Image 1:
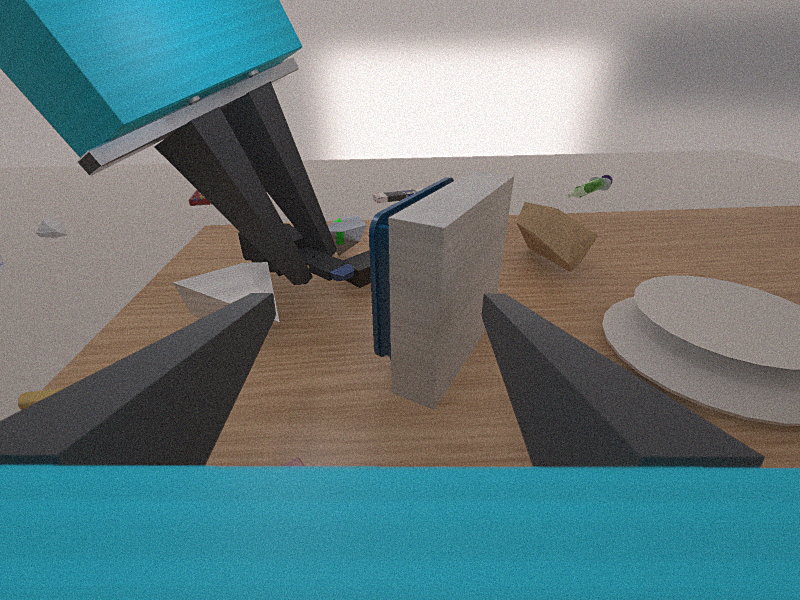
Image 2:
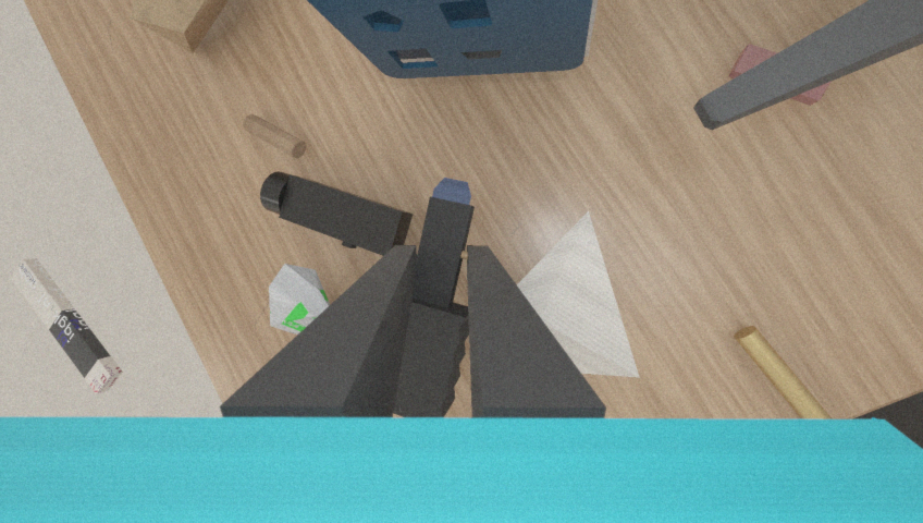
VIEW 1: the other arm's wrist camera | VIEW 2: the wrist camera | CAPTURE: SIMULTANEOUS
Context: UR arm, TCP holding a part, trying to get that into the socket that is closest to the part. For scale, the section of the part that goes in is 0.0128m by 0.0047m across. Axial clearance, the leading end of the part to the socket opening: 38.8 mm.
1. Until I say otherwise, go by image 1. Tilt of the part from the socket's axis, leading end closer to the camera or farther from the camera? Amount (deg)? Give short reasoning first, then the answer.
Leading end at (348, 275)
30 mm back along its center line: (310, 259)
If it were straight, that would be at (303, 263)
The difference has a component of 5.0 px farther from the camera
At about 1.21 px/mm, that's 5.0 / 1.21 = 4.1 mm
Its back end leans asin(4.1 / 30) = 8° that way, so its leading end points closer to the camera
So: Closer, 8°
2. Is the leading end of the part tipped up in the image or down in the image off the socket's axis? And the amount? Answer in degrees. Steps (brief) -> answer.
Leading end at (348, 275)
30 mm back along its center line: (310, 259)
If it were straight, that would be at (303, 263)
The difference has a component of 5.5 px up in the image
At about 1.84 px/mm, that's 5.5 / 1.84 = 3.0 mm
Its back end leans asin(3.0 / 30) = 6° that way, so its leading end points down in the image
So: Down, 6°
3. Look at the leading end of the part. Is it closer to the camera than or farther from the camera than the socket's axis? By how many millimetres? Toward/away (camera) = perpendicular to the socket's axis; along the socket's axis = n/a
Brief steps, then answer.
Image 1: leading end at (348, 275), socket at (410, 296)
Image 2: leading end at (457, 180), socket at (482, 54)
Let g be the gap along the axis, d the offset away from image 1's camera, and s the offset downward in image 1
s ≈ -1.8 mm
In image 1 it looks 32.8 mm out along the axis: 0.92 g - 0.4 d = 32.8
In image 2 it looks -6.0 mm across the axis (right is positive): -0.71 d + 0.71 s = -6.0
Solving: g = 38.5 mm, d = 6.7 mm
So: Farther, 6.7 mm
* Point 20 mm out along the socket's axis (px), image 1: (372, 286)
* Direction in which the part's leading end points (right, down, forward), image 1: [0.77, 0.33, -0.55]
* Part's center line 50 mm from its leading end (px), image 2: (424, 326)
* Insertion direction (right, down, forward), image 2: [0.05, -1.00, -0.05]
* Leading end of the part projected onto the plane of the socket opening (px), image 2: (463, 59)
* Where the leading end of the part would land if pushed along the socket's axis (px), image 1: (417, 294)
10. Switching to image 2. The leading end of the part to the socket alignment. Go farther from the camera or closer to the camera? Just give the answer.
Closer
